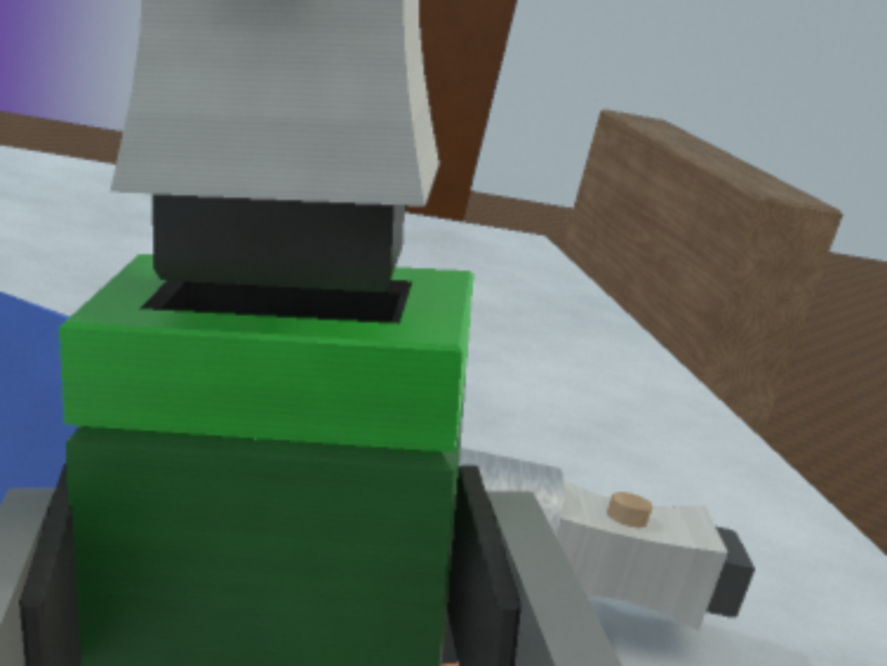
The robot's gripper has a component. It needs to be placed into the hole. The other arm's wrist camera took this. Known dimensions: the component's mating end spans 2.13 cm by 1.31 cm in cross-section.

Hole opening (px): (281, 294)
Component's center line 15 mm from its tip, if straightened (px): (284, 100)
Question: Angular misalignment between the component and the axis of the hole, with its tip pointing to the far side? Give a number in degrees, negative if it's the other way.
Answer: 0
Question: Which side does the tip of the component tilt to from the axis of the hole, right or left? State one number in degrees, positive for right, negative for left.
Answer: 0
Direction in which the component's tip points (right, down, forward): [-0.01, 0.90, 0.44]
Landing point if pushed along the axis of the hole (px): (281, 294)
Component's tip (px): (281, 269)
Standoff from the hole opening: 2.4 mm
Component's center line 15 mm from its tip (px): (284, 100)
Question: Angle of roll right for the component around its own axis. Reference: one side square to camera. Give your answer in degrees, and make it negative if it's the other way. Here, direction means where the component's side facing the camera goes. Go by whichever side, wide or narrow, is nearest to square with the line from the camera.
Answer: -9
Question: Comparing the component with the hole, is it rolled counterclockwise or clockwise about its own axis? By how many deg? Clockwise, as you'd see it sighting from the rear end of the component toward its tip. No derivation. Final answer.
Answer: 0°
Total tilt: 0°
